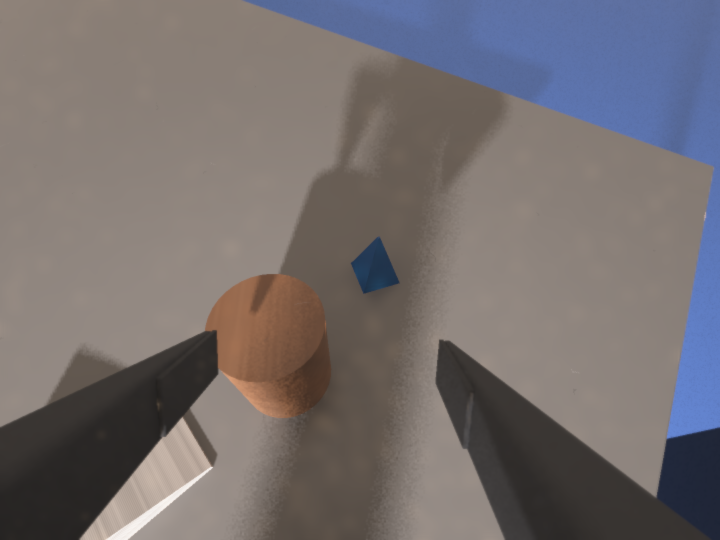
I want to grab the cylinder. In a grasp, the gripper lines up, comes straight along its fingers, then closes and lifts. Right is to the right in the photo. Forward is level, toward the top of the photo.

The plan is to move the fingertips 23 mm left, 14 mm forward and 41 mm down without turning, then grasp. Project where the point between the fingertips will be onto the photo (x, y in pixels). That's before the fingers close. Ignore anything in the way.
[287, 357]

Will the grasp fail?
No.

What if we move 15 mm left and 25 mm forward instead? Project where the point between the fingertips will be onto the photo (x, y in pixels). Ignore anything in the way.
[293, 297]

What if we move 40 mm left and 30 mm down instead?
[239, 379]

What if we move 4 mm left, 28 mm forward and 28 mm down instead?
[326, 321]
